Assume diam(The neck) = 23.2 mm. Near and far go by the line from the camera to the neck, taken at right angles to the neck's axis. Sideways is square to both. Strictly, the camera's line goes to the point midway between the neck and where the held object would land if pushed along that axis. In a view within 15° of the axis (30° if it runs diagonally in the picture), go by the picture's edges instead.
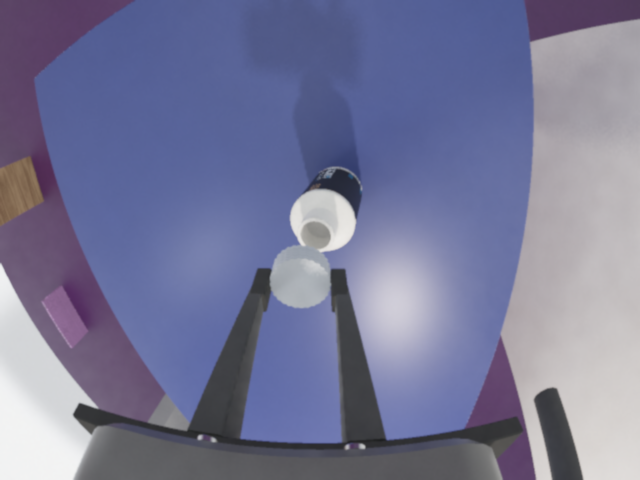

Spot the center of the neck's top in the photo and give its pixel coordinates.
(315, 235)

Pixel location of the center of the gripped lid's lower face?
(301, 270)

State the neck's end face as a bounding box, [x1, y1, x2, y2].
[297, 218, 333, 251]

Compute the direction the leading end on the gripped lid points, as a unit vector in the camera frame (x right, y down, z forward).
[0.00, -0.45, 0.89]

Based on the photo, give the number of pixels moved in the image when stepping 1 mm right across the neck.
1.7

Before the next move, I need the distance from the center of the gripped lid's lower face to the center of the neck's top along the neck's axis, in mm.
34.6

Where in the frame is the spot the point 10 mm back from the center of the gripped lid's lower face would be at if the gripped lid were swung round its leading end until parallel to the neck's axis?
(296, 281)

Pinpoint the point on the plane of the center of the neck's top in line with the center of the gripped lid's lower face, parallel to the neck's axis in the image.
(316, 238)

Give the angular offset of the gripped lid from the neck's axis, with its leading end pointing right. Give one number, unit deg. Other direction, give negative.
-10.3

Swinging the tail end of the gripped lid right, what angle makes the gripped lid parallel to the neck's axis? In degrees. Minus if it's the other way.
-10.3

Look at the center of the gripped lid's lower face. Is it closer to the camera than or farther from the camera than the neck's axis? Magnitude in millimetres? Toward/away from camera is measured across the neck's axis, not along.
1.6 mm farther

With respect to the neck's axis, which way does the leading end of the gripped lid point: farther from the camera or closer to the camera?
Farther

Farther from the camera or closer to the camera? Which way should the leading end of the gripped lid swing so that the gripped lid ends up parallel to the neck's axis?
Closer
